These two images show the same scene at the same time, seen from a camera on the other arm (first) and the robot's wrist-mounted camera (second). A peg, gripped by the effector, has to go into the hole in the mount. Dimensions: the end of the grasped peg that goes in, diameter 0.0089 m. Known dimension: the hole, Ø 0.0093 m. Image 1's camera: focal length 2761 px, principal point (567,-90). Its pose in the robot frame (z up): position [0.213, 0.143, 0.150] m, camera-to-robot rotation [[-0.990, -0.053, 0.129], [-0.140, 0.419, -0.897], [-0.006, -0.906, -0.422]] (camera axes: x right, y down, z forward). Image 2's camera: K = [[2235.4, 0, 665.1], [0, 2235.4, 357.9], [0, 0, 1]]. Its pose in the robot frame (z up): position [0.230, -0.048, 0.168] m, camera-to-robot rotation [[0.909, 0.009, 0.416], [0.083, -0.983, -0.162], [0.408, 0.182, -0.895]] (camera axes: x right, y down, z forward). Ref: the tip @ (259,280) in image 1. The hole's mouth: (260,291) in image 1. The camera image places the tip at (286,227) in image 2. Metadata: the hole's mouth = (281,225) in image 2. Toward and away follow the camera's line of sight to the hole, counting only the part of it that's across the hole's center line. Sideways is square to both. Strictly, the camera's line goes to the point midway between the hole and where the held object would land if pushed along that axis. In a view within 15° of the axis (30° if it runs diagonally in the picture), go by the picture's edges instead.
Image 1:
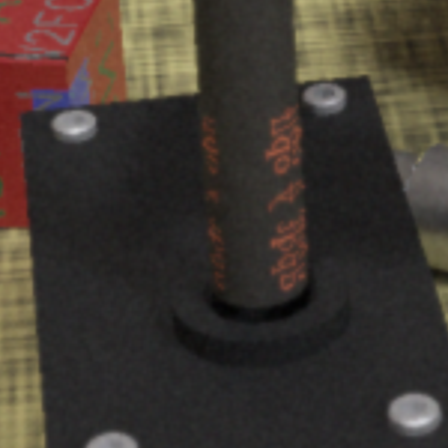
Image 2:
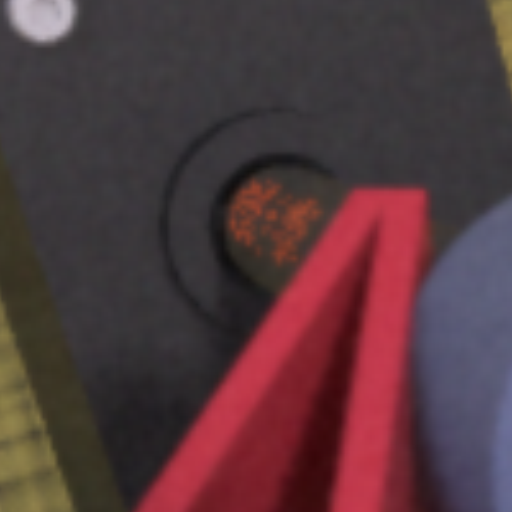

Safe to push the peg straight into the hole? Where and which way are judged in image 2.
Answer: Yes. It's lined up and straight, so slide it straight in.
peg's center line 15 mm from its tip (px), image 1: (251,138)
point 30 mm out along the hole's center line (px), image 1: (242,1)
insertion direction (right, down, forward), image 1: [0.01, 0.91, 0.42]
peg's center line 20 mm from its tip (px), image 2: (365,267)
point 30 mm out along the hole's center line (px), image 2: (408,290)
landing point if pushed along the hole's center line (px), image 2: (281,224)
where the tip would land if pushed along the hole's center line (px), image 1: (260,292)
